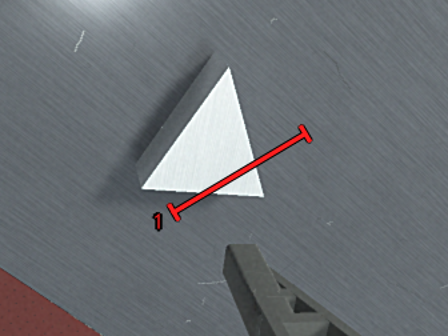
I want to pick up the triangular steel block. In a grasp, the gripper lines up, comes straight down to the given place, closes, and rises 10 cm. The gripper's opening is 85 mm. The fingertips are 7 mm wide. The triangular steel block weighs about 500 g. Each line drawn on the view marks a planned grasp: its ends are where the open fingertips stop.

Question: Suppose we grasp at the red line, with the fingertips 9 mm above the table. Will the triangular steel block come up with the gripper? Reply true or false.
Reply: false
